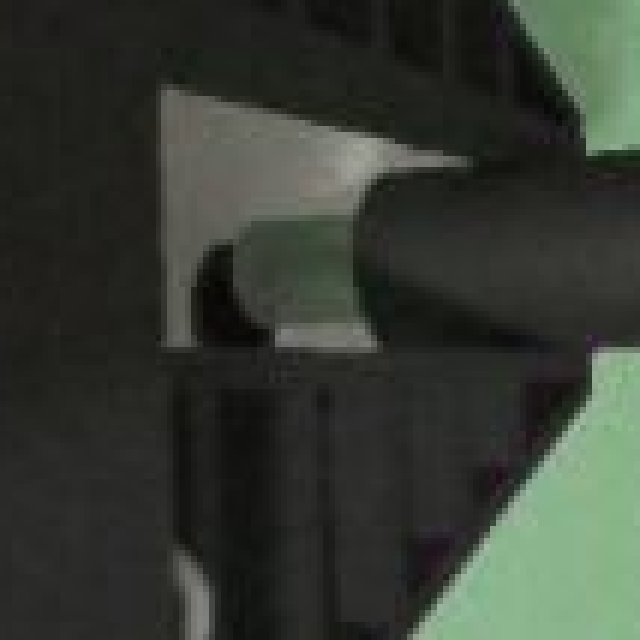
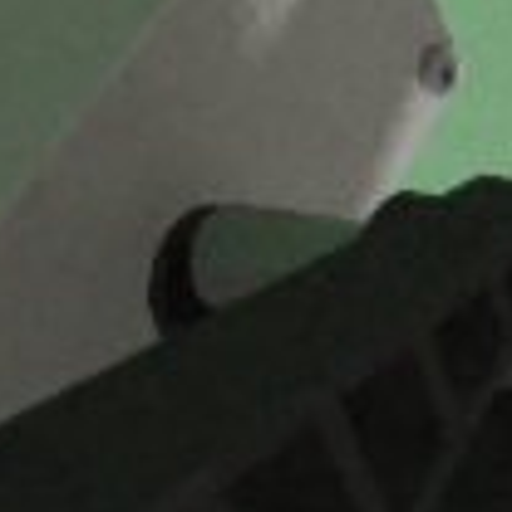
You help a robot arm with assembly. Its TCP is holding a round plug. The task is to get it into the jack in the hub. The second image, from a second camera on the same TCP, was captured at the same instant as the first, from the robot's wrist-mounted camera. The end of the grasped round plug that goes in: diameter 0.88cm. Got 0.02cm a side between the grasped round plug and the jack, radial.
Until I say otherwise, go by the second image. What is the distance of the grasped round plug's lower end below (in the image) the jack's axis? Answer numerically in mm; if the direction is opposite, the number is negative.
-2.1

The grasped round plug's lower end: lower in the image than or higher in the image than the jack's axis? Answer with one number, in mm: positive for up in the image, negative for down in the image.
2.1

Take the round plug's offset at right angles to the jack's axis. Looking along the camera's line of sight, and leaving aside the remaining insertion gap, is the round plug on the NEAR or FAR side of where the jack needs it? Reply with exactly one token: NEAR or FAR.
NEAR

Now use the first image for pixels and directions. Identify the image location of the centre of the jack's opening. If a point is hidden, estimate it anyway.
(234, 315)

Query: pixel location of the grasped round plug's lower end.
(250, 275)

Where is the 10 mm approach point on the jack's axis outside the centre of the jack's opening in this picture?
(339, 309)

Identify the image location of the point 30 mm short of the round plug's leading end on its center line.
(586, 252)

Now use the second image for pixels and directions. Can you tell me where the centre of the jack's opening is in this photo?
(204, 278)

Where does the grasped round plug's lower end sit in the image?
(211, 252)

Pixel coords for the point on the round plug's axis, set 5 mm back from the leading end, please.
(278, 262)

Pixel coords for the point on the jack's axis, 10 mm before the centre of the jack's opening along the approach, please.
(334, 296)

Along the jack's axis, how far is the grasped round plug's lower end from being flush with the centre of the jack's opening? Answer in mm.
1.7 mm

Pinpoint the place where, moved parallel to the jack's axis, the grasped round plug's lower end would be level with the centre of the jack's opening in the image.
(189, 249)

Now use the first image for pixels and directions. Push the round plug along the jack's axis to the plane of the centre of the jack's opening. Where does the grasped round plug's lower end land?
(233, 276)

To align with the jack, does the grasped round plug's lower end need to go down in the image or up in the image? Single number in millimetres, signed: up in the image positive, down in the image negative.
-3.3

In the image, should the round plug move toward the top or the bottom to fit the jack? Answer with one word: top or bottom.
bottom
